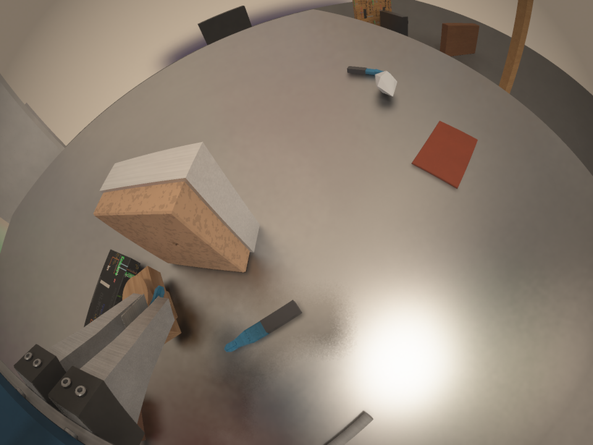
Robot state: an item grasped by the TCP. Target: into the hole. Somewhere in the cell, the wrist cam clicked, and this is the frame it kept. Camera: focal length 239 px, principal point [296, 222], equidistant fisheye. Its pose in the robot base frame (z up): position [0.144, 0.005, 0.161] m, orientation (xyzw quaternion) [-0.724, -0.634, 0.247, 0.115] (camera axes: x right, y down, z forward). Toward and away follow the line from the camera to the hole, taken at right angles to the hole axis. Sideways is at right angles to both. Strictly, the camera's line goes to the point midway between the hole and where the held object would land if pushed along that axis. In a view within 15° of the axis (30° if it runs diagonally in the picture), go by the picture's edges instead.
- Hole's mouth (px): [175, 244]
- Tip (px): [161, 286]
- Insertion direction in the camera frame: [0.12, -0.88, 0.46]
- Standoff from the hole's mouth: 27.9 mm
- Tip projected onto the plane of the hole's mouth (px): [173, 243]

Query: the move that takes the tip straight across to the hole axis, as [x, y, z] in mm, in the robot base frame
[0.0, -0.1, -1.6]

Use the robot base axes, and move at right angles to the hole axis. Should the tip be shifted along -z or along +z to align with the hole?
-z

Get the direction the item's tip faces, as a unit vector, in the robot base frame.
[-0.95, 0.31, 0.07]

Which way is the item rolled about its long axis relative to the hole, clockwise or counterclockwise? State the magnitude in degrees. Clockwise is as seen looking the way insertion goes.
Hard to tell from this view: probably between 29° clockwise and 18° counterclockwise. A closer look or another angle would help.

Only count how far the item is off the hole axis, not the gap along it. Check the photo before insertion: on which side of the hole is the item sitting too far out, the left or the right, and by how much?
The left, 1.1 mm

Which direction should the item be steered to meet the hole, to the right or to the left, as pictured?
It should be steered to the right.

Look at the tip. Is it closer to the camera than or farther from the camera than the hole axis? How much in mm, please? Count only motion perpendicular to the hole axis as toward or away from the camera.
Hard to tell from this view: somewhere between 6.0 mm closer and 5.0 mm farther. I'd look again from closer, or from another side.

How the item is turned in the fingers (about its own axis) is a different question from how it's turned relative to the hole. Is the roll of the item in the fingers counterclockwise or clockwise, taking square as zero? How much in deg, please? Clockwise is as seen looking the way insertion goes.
Can't tell exactly from this view: probably between 8° counterclockwise and 55° counterclockwise. A closer look or another angle would help.

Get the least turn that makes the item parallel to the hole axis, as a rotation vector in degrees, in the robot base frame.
[-1, -4, 7]
